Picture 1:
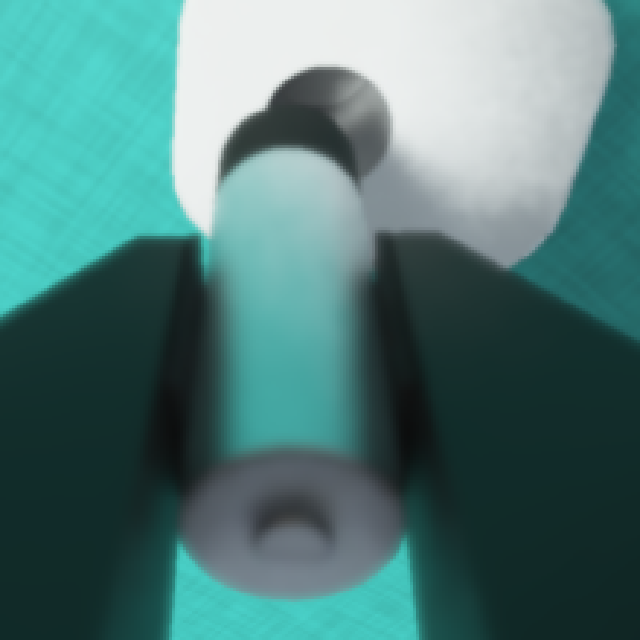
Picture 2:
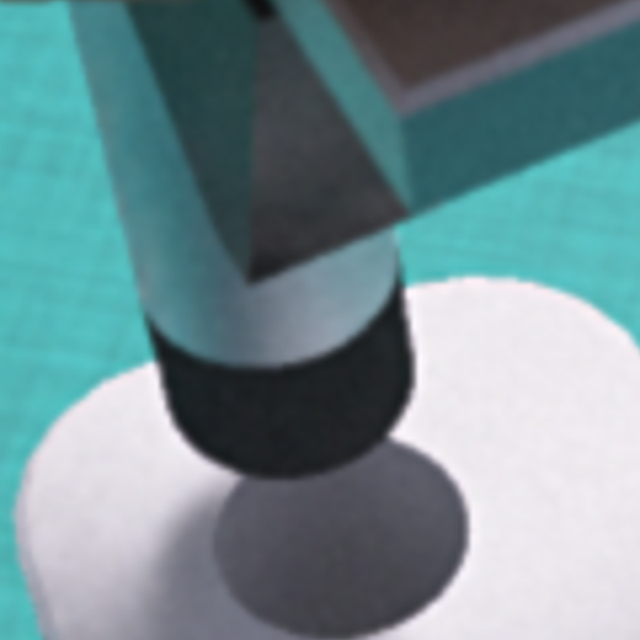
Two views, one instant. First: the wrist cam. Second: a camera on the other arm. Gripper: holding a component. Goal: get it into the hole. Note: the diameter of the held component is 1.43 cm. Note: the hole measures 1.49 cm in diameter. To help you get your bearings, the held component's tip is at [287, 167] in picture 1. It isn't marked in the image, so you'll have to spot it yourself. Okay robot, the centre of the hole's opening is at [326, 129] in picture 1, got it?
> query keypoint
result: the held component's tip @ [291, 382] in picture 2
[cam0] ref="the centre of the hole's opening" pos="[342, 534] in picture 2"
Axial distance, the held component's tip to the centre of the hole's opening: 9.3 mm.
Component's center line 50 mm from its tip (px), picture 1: [292, 532]
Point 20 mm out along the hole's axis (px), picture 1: [334, 216]
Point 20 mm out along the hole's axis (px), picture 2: [304, 315]
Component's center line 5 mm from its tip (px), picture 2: [280, 327]
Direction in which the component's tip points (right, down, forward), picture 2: [0.01, 0.55, 0.83]
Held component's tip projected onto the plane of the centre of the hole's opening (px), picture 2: [309, 480]
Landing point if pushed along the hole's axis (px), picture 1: [286, 130]
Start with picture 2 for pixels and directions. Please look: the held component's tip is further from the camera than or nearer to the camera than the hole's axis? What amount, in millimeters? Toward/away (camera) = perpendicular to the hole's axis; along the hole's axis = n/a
Further, 4.2 mm
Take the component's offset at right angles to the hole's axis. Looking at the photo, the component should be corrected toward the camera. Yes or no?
Yes
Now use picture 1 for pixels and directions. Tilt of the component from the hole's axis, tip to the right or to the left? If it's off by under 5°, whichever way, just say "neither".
neither
